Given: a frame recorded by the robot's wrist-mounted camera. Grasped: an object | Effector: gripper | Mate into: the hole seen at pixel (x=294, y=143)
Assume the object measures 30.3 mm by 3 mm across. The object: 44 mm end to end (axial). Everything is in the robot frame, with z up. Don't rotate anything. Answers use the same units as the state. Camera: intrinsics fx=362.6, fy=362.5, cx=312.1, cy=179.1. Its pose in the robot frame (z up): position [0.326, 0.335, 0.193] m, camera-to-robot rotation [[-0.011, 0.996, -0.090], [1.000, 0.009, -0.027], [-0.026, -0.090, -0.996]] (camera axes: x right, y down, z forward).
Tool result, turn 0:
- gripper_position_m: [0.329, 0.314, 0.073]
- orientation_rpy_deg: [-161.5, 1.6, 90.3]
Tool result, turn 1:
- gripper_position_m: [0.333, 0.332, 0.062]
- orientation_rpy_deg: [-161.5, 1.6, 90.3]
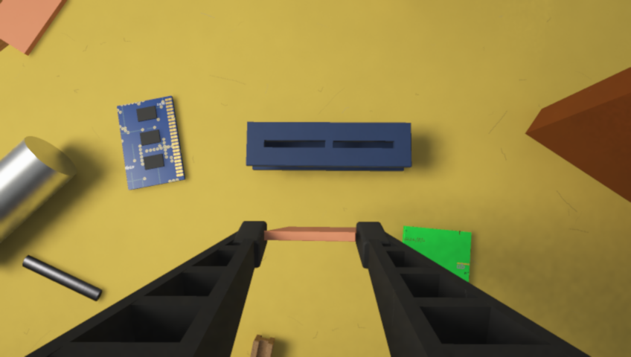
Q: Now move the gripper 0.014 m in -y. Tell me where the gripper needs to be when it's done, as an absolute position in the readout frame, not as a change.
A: [0.333, 0.318, 0.062]
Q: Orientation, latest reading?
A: [-161.5, 1.6, 90.3]
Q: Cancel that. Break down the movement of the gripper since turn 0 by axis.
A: [0.004, 0.018, -0.011]
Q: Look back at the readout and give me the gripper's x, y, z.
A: [0.333, 0.332, 0.062]
